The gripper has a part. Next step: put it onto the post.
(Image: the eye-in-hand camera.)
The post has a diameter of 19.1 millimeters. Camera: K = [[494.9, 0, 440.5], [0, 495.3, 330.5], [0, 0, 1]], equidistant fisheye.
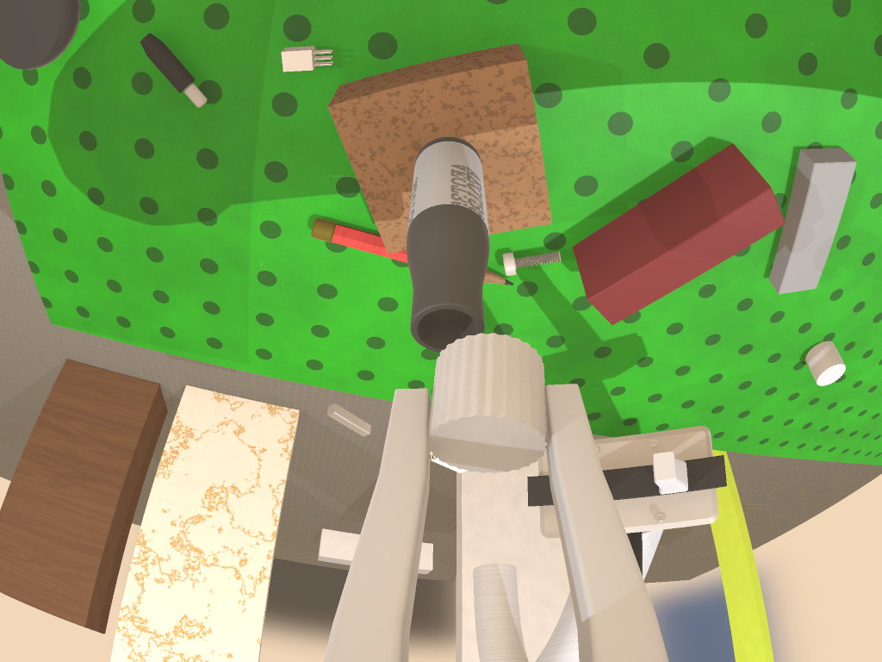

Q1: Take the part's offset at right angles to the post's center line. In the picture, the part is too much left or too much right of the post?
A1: Too much right

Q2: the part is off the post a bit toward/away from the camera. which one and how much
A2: away, 4 mm

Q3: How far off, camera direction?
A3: 4 mm too far from the camera.

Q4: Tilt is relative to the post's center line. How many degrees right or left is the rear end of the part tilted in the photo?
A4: 4° left.
